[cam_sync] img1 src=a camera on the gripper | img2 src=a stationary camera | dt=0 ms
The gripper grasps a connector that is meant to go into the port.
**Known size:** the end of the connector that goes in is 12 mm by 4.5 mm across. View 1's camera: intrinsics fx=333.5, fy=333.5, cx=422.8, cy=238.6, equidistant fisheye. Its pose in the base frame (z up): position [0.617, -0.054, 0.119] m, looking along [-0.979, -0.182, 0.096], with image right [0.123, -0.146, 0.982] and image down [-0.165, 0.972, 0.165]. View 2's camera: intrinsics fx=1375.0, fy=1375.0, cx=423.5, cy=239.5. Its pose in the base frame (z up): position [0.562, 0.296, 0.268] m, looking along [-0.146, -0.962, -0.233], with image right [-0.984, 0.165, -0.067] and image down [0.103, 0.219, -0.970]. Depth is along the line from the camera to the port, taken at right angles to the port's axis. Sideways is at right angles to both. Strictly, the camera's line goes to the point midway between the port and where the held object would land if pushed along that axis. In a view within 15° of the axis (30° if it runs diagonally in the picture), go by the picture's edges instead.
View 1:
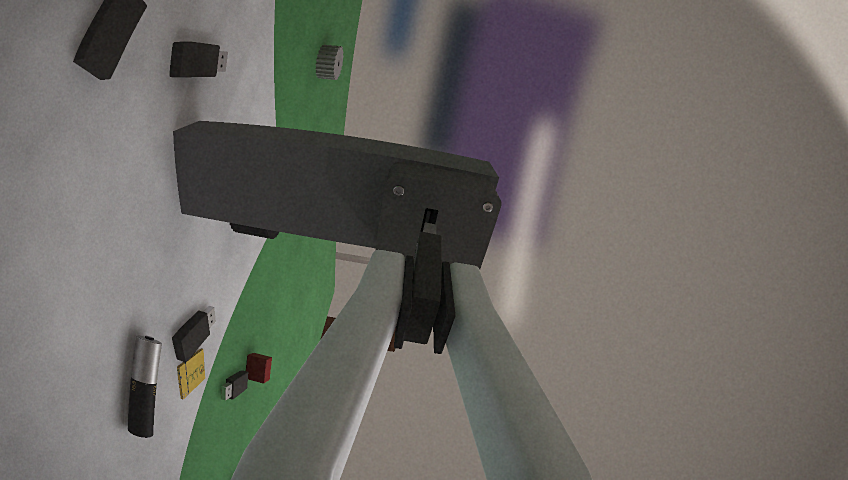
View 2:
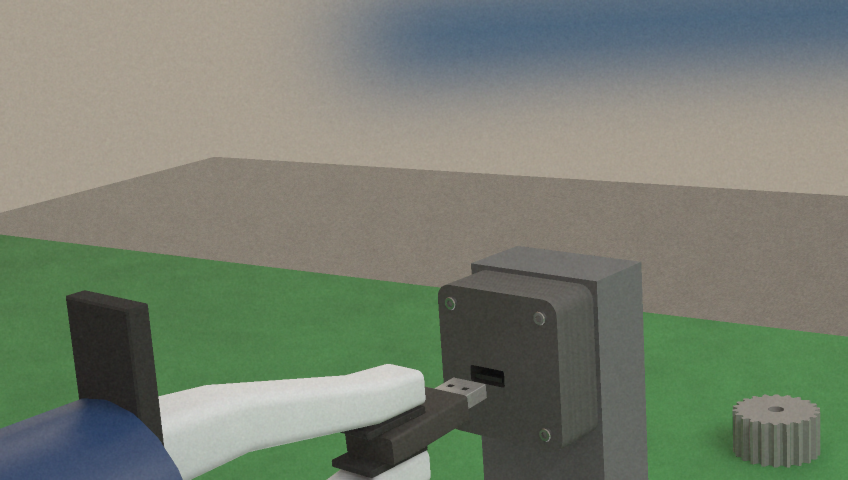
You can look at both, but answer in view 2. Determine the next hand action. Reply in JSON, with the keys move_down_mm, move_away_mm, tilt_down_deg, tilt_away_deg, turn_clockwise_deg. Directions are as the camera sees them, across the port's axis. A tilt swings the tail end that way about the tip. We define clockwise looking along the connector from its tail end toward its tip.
{"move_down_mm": -0.8, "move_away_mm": 0.7, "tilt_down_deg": -3, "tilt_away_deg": -1, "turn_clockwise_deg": 0}
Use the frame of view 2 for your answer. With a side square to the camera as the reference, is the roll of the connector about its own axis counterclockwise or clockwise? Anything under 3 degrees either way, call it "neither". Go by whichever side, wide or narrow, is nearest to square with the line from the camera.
clockwise
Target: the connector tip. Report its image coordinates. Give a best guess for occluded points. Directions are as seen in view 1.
x=427, y=236
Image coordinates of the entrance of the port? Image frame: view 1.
x=428, y=223
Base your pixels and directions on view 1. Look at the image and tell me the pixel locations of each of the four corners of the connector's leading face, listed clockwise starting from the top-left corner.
x=425, y=221, x=437, y=224, x=430, y=251, x=418, y=248
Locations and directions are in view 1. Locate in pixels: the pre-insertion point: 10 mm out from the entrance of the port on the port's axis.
x=429, y=235
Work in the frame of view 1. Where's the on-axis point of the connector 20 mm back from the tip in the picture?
x=424, y=267
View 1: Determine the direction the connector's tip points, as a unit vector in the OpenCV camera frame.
[0.06, -0.51, 0.86]
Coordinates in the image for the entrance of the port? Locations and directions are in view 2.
x=487, y=376
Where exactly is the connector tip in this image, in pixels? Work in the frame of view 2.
x=470, y=387
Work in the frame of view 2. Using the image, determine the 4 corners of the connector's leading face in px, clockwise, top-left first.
x=453, y=377, x=486, y=383, x=487, y=398, x=454, y=391
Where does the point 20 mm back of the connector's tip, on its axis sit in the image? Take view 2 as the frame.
x=427, y=412
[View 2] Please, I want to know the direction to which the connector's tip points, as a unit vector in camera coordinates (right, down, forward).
[0.63, -0.27, 0.73]
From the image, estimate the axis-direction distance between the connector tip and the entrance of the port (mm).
9.5
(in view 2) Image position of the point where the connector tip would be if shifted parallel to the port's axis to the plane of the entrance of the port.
x=490, y=378
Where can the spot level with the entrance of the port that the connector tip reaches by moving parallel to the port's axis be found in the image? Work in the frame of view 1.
x=427, y=225
